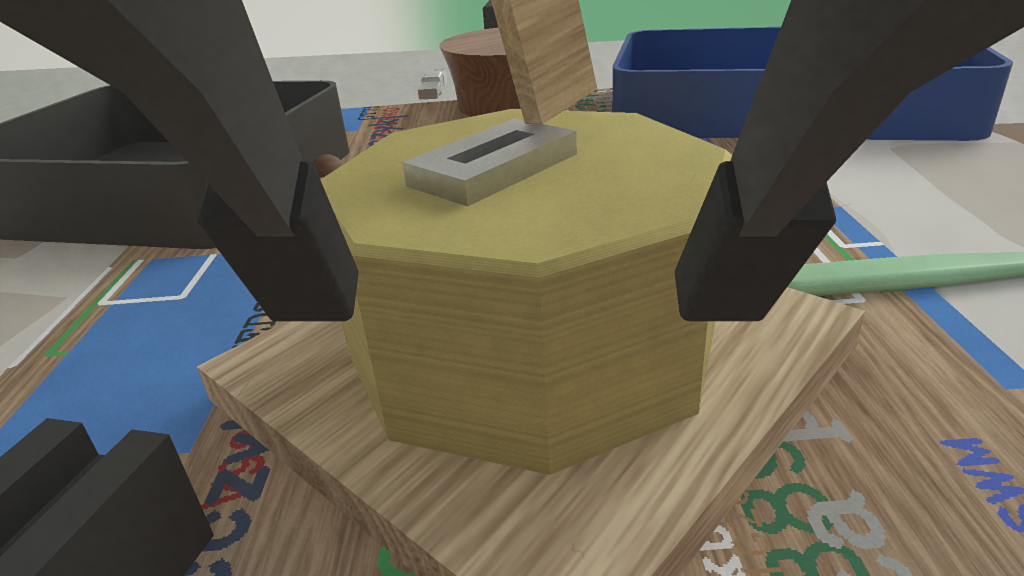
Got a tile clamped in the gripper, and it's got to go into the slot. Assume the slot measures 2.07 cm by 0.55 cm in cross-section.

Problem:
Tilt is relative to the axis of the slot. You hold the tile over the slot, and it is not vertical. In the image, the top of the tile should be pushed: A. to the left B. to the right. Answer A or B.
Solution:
B

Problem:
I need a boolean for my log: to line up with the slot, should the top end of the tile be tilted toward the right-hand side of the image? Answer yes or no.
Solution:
yes

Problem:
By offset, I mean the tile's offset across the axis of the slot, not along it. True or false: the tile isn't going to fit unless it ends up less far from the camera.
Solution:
True

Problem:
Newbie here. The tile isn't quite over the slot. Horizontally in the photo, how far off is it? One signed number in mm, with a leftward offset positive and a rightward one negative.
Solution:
-15.5 mm
